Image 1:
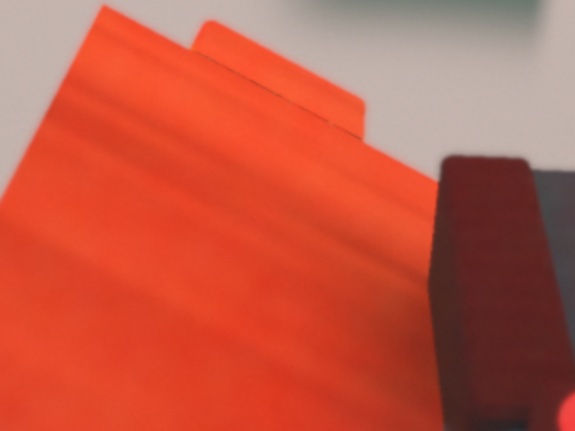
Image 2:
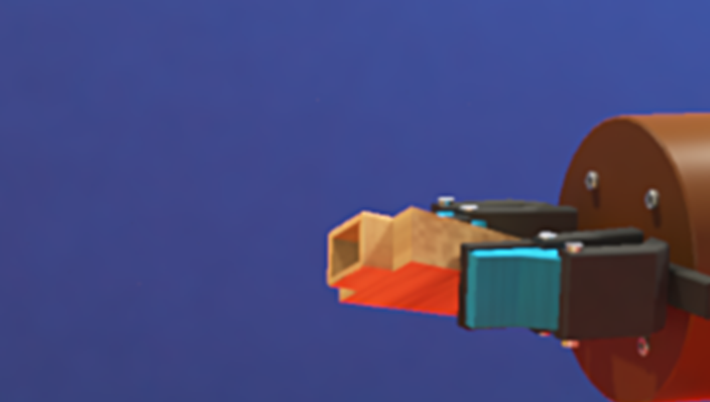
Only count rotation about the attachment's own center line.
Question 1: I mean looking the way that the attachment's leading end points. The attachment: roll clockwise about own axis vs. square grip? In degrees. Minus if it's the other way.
28

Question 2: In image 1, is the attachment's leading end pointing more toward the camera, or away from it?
Away

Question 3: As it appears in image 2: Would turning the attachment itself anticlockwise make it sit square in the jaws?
No
